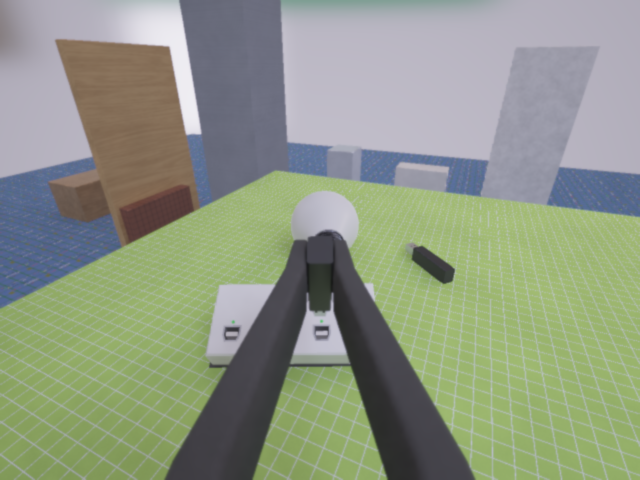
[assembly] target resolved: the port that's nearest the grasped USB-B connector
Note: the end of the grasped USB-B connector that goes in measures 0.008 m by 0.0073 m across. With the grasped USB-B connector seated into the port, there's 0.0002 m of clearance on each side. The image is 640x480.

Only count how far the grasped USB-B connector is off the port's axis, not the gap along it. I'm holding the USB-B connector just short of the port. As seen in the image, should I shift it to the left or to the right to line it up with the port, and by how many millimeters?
To the right, 1 mm

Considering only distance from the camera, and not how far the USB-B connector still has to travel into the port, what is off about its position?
It is too far from the camera

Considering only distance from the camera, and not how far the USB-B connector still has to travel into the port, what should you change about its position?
Move it closer to the camera
